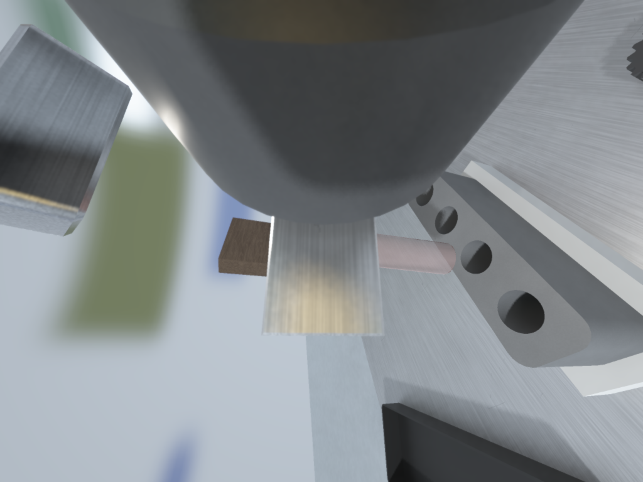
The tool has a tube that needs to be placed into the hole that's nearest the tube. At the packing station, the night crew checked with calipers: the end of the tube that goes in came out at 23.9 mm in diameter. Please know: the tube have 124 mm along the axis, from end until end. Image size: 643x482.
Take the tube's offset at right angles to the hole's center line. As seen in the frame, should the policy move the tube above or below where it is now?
Above
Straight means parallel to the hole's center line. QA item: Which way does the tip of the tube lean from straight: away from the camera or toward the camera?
The tip leans 6.7° toward the camera.
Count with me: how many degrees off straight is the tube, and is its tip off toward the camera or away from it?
6.7 degrees, toward the camera.
